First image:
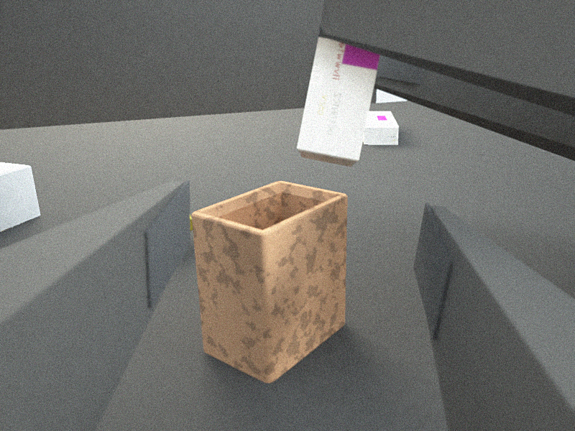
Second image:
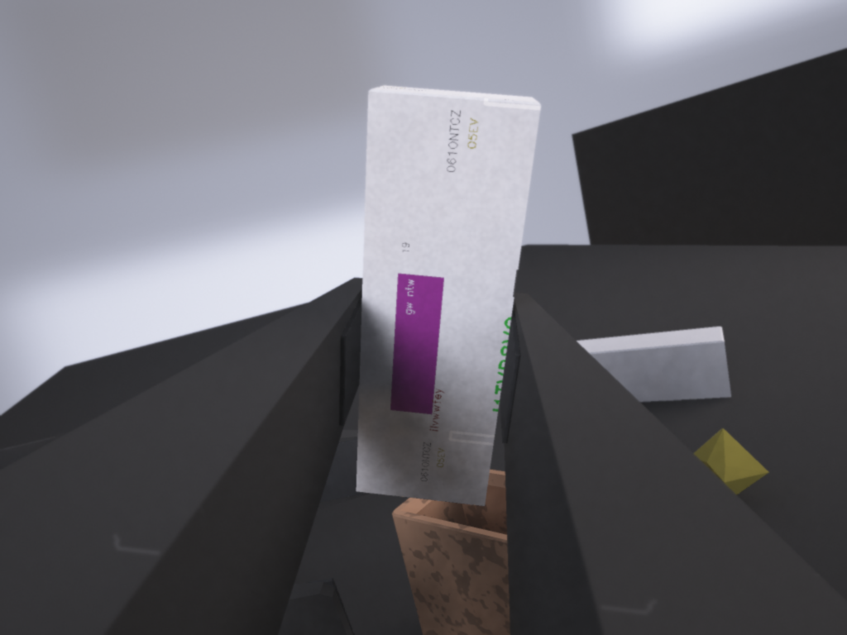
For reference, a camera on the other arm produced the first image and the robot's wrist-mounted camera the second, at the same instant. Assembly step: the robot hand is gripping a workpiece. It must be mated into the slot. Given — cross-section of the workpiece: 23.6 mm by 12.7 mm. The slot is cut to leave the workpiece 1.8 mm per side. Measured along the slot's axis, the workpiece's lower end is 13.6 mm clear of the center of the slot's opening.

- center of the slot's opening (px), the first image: (272, 203)
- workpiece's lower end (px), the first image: (326, 159)
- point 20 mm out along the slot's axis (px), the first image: (270, 123)
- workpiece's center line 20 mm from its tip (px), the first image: (344, 70)
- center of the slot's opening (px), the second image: (482, 497)
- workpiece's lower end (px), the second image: (423, 477)
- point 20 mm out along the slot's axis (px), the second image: (463, 412)
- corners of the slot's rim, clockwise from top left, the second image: (412, 507), (454, 472), (556, 488), (517, 530)
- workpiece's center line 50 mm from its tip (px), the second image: (444, 223)
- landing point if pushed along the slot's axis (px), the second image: (438, 540)
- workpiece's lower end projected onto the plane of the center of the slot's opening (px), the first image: (326, 215)
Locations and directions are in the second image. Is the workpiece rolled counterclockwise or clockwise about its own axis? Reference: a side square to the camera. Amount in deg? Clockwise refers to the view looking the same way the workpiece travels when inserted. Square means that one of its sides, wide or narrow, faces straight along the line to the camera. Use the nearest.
clockwise, 2 degrees
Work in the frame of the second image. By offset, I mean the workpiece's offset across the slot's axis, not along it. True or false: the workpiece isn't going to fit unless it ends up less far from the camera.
False
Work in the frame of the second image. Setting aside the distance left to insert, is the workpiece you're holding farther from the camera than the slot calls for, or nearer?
Nearer
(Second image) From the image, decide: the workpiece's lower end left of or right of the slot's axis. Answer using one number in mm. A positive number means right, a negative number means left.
-10.9
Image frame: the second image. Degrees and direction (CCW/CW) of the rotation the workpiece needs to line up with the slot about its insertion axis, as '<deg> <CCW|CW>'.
33 CW
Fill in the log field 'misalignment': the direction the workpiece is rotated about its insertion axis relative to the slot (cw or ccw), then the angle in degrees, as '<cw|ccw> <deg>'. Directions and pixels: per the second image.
ccw 33
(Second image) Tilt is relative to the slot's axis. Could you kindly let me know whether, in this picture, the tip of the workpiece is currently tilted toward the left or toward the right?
The tip is tilted toward the left.
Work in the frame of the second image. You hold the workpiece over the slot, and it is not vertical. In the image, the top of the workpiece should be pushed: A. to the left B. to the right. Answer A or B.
A
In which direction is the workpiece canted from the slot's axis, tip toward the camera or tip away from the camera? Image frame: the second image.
away
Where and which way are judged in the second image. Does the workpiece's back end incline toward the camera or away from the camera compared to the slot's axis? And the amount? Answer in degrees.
toward, 14 degrees
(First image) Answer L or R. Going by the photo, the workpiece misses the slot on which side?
R
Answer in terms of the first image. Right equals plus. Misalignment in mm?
13.0 mm
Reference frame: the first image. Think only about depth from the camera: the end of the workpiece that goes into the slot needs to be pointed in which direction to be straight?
Away from the camera
